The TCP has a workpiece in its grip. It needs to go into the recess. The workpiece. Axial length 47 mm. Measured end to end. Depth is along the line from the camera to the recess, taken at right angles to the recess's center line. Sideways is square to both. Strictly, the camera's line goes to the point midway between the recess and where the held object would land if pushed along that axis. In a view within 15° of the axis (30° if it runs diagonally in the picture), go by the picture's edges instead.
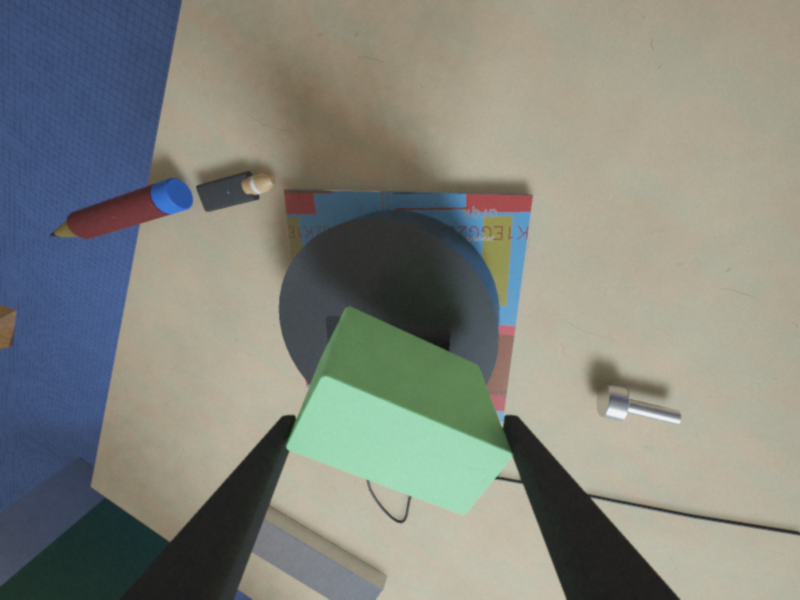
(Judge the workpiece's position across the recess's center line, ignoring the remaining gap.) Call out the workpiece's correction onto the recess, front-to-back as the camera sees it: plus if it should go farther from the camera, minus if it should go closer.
+11.7 mm

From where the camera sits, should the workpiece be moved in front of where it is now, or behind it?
behind

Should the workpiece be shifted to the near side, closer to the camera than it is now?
No

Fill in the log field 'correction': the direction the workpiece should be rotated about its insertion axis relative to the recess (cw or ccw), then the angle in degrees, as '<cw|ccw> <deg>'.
ccw 27

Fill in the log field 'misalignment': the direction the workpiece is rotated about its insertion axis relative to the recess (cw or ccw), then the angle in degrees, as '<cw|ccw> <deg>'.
cw 27

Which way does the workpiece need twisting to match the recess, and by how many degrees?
Counterclockwise, 27°

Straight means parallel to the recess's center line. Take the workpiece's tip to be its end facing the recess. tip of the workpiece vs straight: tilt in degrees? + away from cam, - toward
+7°

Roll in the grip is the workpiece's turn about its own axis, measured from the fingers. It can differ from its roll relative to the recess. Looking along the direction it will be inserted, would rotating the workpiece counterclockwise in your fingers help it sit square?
Yes

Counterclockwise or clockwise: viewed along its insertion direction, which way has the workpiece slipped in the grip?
It has slipped clockwise in the grip.

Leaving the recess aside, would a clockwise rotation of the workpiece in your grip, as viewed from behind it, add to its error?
Yes

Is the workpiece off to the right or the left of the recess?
It's off to the right.

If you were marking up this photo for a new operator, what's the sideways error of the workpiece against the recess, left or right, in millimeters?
Right, 8.6 mm

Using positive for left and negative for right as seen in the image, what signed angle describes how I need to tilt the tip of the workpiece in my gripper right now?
-14°
